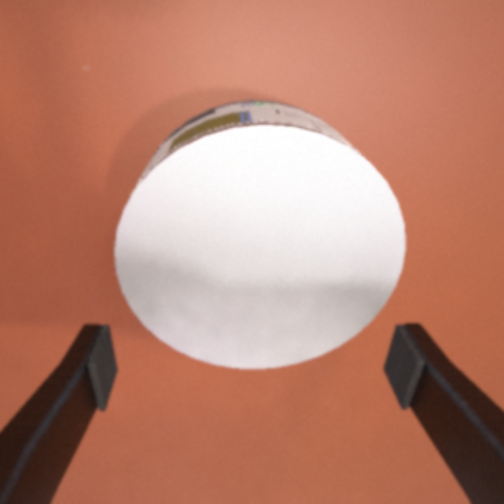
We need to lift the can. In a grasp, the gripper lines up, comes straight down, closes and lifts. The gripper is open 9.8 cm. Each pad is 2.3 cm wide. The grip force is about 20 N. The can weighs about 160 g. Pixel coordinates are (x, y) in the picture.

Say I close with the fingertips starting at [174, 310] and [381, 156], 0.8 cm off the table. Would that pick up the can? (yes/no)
yes
